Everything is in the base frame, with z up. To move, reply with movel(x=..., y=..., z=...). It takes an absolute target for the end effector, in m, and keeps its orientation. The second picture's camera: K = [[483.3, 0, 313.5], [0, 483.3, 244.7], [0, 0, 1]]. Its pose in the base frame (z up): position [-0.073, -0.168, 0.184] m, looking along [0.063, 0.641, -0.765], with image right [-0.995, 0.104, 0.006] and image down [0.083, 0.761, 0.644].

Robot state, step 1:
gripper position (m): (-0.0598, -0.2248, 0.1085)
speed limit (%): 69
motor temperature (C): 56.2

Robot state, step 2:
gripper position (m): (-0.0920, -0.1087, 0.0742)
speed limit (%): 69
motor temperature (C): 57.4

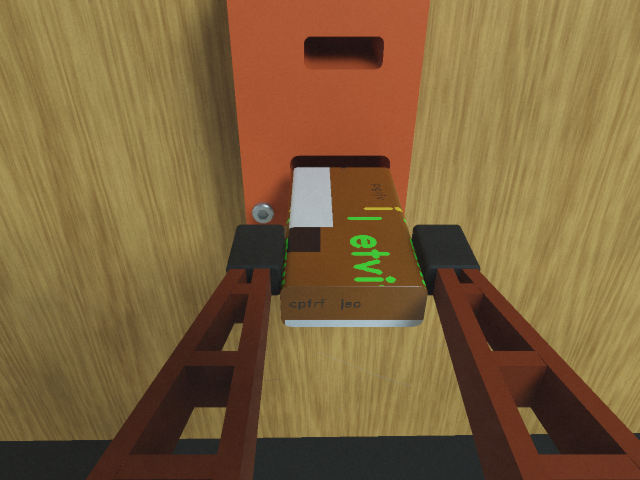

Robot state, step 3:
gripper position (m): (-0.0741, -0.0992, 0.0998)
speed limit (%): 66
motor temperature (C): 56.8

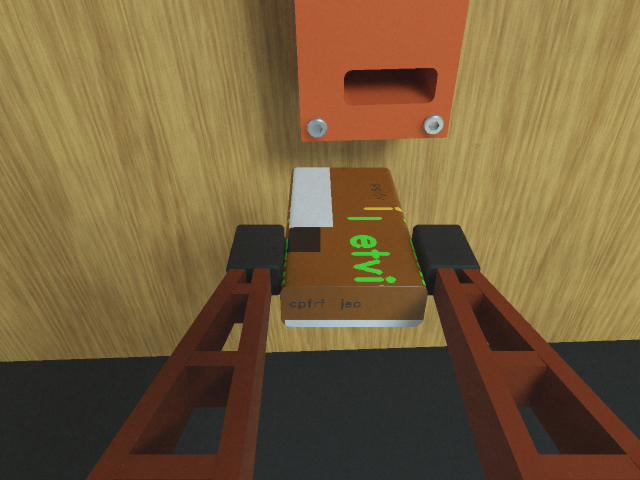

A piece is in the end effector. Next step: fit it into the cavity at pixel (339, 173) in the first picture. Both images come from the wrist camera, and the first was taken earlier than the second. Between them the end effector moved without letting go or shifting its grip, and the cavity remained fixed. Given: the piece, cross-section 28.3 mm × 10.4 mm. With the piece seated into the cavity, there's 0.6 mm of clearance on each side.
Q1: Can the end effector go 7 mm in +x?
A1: movel(x=-0.0671, y=-0.0992, z=0.0998)
